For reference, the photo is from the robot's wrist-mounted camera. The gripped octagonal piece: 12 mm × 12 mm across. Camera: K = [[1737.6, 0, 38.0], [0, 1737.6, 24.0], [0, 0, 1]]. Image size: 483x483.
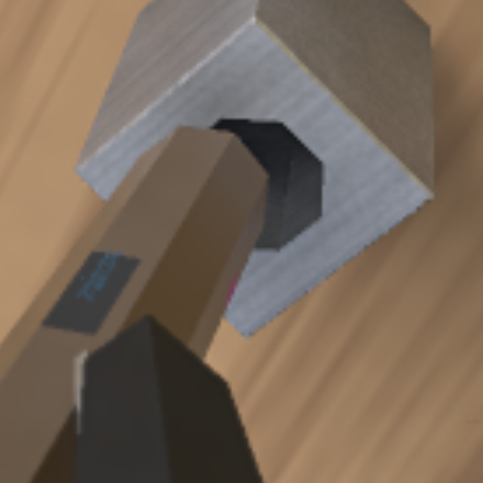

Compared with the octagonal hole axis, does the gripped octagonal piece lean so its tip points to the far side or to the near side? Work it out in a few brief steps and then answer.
If it were straight, the gripped octagonal piece would be seen about 27° from end-on
It's seen about 20° from end-on
Its back end leans 27 - 20 = 7° to the near side, so its tip points to the far side
So: far side
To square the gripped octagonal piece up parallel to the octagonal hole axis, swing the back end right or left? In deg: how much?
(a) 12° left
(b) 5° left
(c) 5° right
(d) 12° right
c
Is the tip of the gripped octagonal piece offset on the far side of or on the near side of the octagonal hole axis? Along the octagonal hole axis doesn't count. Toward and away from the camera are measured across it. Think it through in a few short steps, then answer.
Tip at [201, 191], octagonal hole at [250, 185]
Gap along the axis ≈ 7.6 mm
Pushed straight in, it lands at [210, 156]
Its miss has a component of 19.6 px to the near side
Scale that way ≈ 9.3 px/mm
Offset = 19.6 / 9.3 = 2.1 mm
So: near side
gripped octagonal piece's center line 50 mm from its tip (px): [66, 421]
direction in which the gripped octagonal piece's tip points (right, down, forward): [0.26, -0.21, 0.94]
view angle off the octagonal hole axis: 27°
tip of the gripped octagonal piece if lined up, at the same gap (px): [243, 221]
